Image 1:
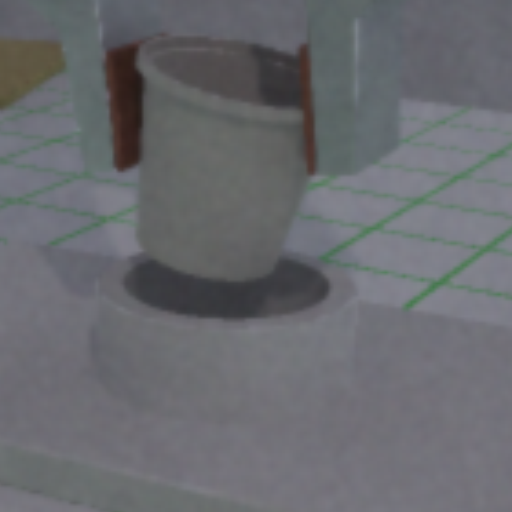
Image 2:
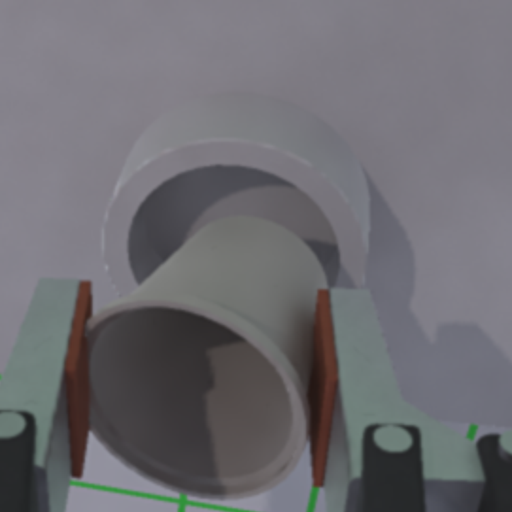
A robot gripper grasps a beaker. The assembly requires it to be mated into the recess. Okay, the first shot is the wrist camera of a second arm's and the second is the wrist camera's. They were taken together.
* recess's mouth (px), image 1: [226, 282]
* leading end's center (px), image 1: [205, 248]
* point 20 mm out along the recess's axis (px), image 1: [229, 170]
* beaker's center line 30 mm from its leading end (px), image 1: [243, 83]
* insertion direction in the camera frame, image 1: [-0.01, 0.94, 0.34]
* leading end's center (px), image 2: [254, 281]
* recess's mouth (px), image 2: [232, 258]
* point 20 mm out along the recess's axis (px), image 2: [216, 332]
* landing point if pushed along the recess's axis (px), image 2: [257, 262]
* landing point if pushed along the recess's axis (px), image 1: [205, 278]
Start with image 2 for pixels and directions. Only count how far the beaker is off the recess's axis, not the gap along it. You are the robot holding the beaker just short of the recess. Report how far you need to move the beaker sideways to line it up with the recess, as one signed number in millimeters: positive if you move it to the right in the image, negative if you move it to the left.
-4.3 mm
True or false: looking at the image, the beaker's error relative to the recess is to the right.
True
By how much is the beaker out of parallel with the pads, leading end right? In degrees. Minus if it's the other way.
19
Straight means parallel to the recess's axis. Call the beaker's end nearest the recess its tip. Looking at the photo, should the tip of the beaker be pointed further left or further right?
It should be pointed further left.
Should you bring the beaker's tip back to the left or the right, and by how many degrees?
The left, 12°
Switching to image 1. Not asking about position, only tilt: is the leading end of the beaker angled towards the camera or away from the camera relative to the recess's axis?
away
